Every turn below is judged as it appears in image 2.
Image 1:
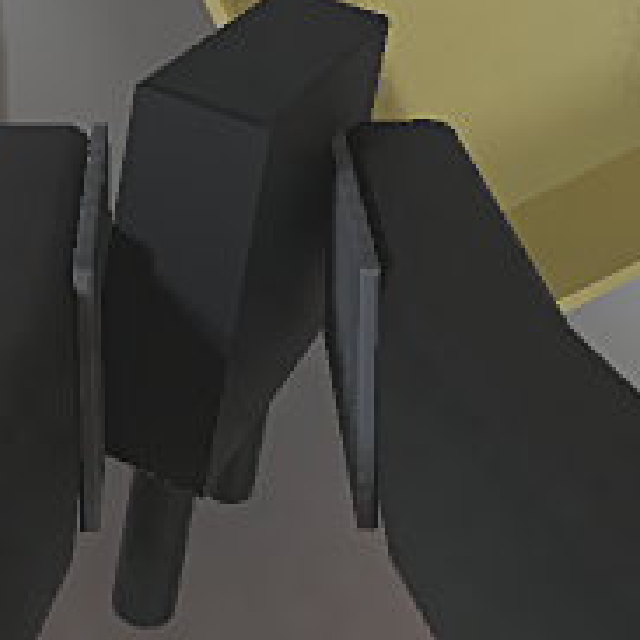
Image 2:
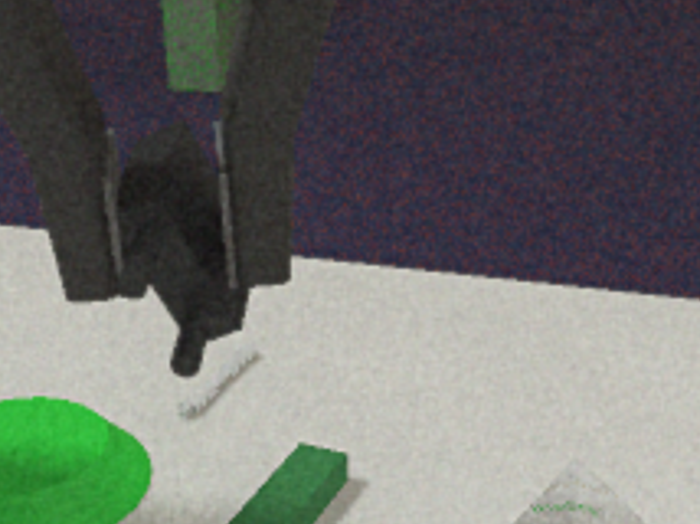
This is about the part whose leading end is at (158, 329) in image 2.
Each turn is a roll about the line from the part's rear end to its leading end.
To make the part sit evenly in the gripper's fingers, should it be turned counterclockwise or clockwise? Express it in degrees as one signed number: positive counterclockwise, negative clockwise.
-24
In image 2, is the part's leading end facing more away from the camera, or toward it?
Toward
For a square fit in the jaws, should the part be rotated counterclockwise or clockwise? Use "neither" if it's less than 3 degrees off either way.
Clockwise
